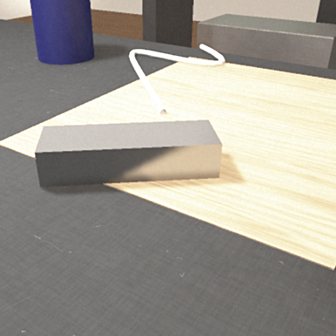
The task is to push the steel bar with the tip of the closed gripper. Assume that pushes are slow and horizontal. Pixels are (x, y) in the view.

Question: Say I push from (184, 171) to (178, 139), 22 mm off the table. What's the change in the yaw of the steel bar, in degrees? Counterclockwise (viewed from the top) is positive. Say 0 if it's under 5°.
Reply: 22
